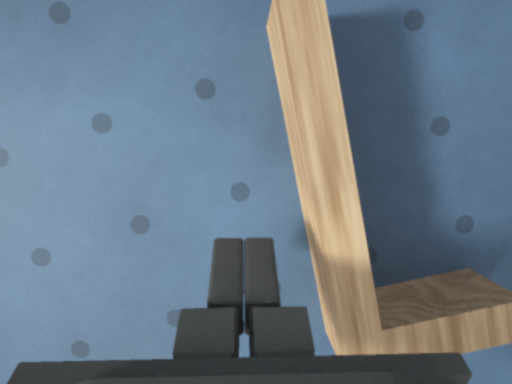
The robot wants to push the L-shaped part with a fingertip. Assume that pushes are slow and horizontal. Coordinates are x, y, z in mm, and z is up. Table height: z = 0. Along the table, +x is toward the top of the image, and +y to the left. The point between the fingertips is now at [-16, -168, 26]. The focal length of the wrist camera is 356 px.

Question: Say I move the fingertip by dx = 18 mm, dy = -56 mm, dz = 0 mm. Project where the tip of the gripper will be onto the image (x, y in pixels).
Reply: [407, 200]

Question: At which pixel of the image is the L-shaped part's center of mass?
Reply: [356, 226]

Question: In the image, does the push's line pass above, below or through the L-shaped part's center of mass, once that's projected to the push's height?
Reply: Above it

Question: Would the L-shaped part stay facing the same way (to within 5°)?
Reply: No.

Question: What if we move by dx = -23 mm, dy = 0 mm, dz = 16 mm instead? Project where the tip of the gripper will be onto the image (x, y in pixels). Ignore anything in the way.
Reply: [244, 342]

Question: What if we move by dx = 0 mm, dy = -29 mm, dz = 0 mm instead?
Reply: [327, 252]

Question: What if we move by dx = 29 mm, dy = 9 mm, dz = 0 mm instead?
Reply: [217, 168]

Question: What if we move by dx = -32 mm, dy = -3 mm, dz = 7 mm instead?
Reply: [251, 352]

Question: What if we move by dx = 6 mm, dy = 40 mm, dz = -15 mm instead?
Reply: [136, 227]

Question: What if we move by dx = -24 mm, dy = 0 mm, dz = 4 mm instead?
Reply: [244, 325]
